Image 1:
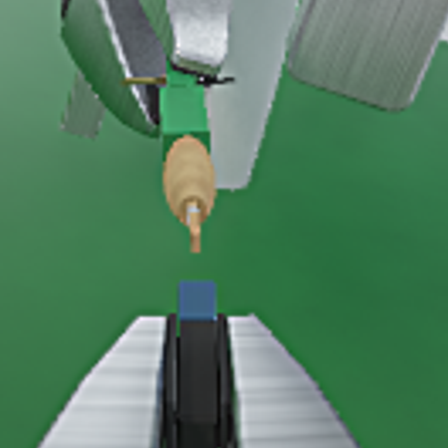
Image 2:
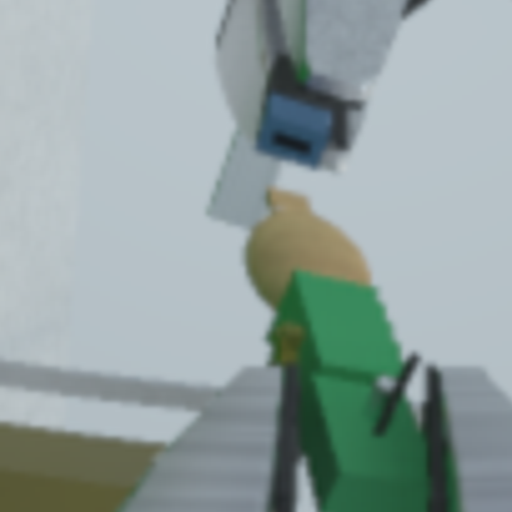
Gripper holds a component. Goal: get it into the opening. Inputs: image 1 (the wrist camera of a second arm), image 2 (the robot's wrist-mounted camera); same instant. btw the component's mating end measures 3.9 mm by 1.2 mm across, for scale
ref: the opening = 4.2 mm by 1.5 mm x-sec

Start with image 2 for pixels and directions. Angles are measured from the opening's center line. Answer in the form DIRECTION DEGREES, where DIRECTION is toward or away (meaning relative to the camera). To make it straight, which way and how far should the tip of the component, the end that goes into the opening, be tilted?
away 7
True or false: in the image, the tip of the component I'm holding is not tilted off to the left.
False
